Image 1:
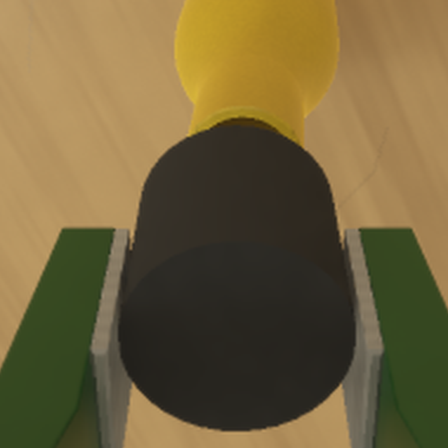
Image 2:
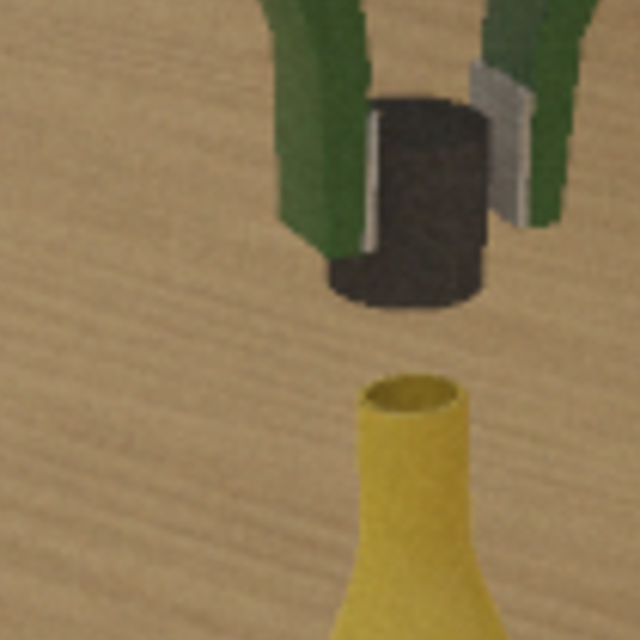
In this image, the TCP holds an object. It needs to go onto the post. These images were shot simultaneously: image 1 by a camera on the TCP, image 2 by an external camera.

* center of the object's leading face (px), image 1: (236,211)
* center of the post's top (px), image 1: (243,162)
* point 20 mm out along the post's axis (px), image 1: (234,242)
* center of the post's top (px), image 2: (412,393)
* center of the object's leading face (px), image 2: (404,282)
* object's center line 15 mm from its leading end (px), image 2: (409,179)
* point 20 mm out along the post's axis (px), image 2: (409,256)
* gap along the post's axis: 15.7 mm
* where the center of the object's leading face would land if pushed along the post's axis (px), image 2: (407,389)
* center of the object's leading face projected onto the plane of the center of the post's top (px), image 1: (243,151)
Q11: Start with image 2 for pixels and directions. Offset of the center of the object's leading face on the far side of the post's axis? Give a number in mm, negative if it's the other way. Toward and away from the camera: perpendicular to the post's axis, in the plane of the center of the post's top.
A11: 1.4
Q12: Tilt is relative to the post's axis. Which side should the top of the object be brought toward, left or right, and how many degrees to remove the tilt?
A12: Left, 4°
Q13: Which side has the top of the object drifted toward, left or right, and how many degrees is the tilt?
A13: Right, 4°
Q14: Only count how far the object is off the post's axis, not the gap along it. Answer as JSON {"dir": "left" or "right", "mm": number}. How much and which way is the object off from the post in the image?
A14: {"dir": "left", "mm": 0.7}
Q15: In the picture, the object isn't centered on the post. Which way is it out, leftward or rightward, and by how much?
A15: Leftward, 0.7 mm
